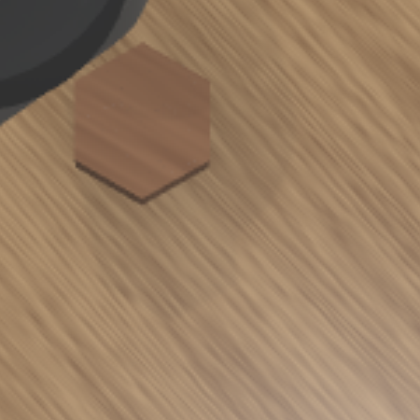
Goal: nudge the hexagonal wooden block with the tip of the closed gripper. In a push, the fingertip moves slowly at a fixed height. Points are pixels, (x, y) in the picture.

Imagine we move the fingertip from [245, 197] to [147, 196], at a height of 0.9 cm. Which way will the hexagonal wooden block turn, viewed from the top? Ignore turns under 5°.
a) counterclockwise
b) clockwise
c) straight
b

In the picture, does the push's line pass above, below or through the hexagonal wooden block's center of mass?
Below it

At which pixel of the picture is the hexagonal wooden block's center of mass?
[142, 125]
